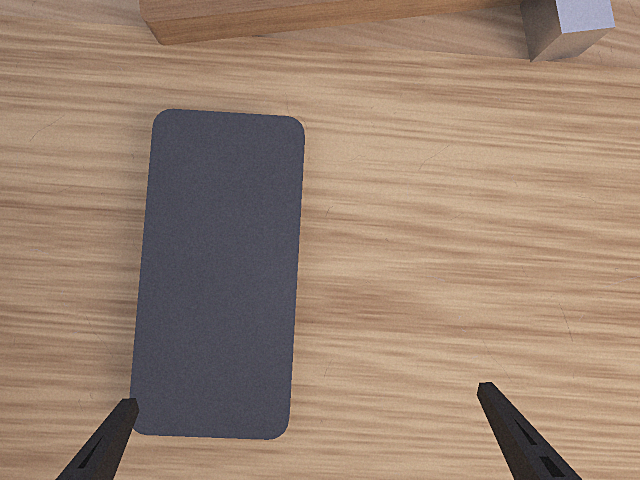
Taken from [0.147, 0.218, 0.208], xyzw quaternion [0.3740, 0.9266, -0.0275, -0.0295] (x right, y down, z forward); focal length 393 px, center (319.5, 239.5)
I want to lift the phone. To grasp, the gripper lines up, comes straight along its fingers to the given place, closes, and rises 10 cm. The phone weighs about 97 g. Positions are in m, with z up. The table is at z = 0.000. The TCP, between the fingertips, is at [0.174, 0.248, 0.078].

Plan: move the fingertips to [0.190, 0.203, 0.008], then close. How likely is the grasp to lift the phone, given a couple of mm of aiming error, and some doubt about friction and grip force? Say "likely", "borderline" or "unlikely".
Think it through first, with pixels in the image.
Open fingertips: [111, 310] and [332, 302]
Their height above the table: 0.008 m
Way in: clear.
The fingers overlap it by 0.003 m from their tips.
Width at the pads: 0.077 m
Once gripped, the pads press on it about 5° from head-on.
Weight: about 97 g
Center of mass: [221, 269]
The pads can hold that.
Answer: likely

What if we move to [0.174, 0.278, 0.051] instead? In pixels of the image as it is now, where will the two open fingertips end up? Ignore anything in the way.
[221, 437] and [501, 423]

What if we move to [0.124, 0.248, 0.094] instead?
[246, 296] and [616, 283]
